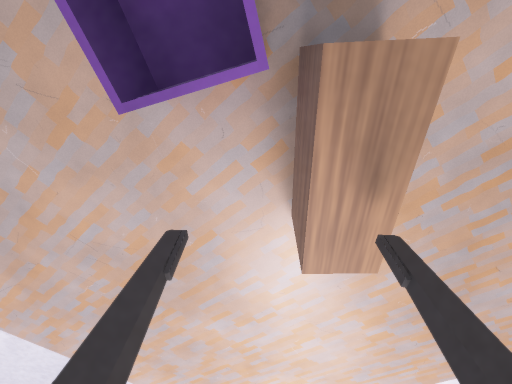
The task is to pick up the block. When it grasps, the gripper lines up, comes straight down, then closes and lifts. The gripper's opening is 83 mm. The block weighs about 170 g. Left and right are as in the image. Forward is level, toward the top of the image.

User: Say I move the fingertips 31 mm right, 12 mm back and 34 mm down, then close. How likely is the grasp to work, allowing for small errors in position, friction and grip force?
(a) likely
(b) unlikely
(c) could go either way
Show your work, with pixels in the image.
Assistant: Open fingertips: (258, 210) and (398, 213)
Their height above the table: 36 mm
Way in: clear.
The fingers overlap it by 21 mm from their tips.
Width at the pads: 43 mm
Once gripped, the pads press on it head-on.
Weight: about 170 g
Center of mass: (339, 163), 28 mm horizontally from the middle of where it's gripped
The pads can hold that.
Answer: a

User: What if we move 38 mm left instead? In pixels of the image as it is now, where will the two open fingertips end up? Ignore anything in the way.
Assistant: (104, 232) and (289, 236)

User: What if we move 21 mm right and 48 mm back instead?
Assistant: (239, 299) and (390, 304)

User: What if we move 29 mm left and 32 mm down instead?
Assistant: (152, 194) and (299, 197)
